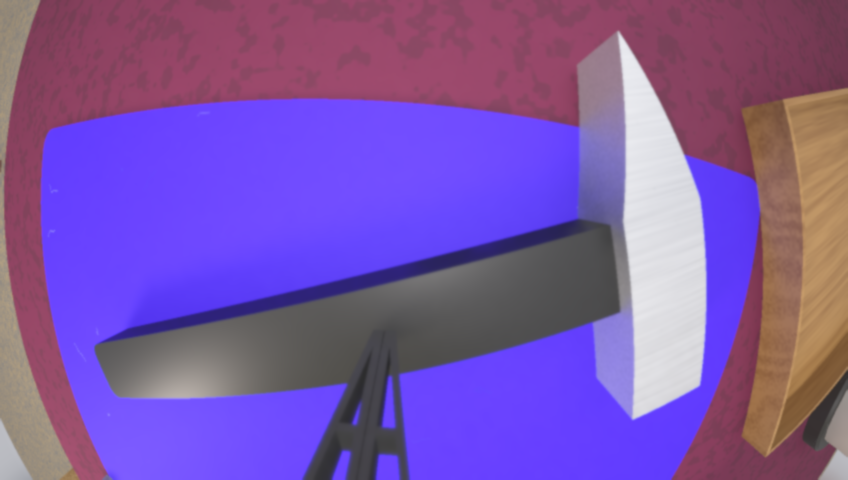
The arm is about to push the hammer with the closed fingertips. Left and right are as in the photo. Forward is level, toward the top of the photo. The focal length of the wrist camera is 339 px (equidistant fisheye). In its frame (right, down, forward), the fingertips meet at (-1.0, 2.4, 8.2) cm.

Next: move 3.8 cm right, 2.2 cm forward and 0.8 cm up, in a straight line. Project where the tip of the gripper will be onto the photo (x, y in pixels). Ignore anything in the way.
(551, 255)

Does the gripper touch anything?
No.
